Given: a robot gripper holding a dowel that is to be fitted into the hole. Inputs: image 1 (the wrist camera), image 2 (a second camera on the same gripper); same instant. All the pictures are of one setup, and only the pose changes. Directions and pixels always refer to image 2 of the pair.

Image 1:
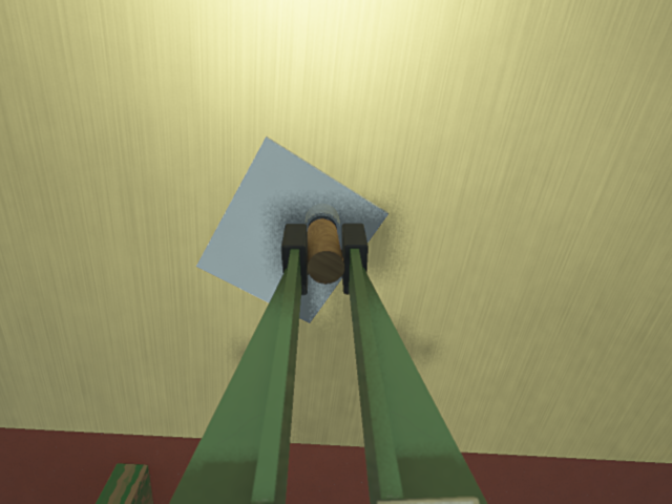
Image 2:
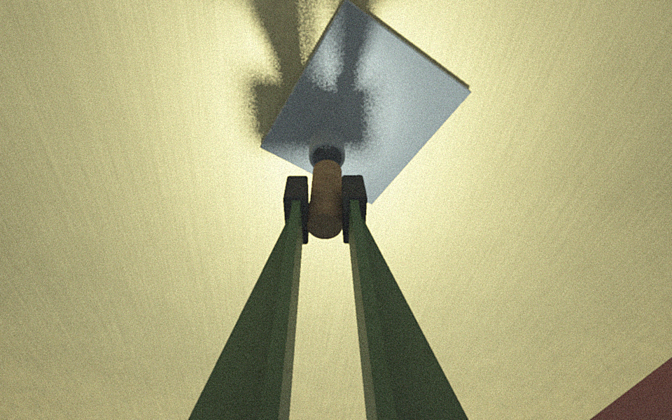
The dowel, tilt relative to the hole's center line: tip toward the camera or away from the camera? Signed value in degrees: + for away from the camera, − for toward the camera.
-1
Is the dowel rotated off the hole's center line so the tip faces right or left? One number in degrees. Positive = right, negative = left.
+2

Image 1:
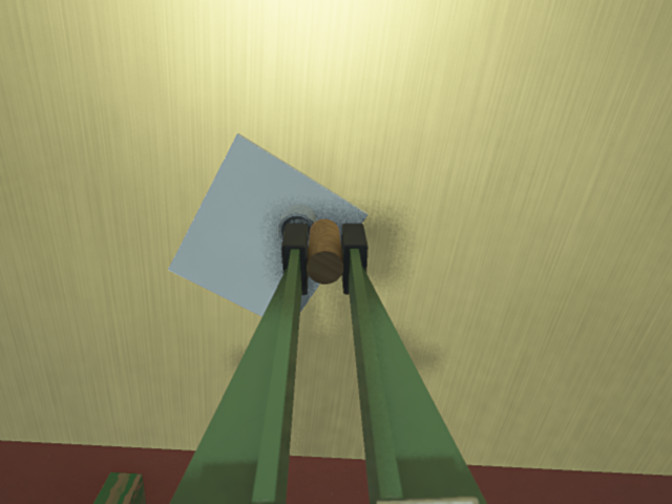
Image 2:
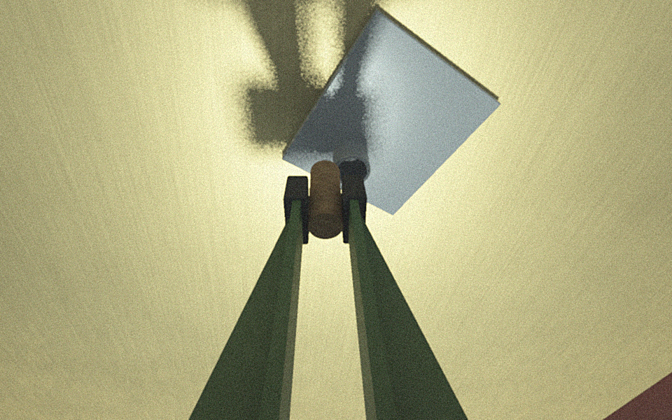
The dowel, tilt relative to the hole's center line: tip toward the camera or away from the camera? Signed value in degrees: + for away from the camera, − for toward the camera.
0
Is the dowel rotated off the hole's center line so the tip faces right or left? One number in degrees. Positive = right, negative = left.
0
